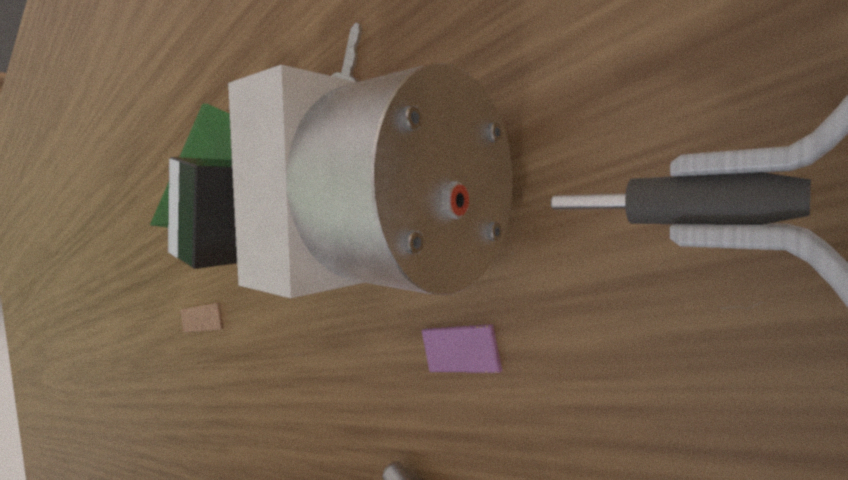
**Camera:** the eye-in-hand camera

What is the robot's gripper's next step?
Shift the held plug 0.6 mm up in the image and 0.9 mm closer to the camera. Then slide it straight in.
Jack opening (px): (459, 200)
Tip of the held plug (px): (553, 202)
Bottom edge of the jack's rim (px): (459, 207)
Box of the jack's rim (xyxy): [455, 192, 464, 207]
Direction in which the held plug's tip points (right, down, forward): [-0.77, -0.02, 0.64]

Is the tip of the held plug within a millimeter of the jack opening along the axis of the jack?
No
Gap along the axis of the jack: 27.2 mm
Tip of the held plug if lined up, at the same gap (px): (551, 200)
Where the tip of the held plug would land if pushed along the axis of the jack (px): (461, 202)
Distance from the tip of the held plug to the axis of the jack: 1.1 mm
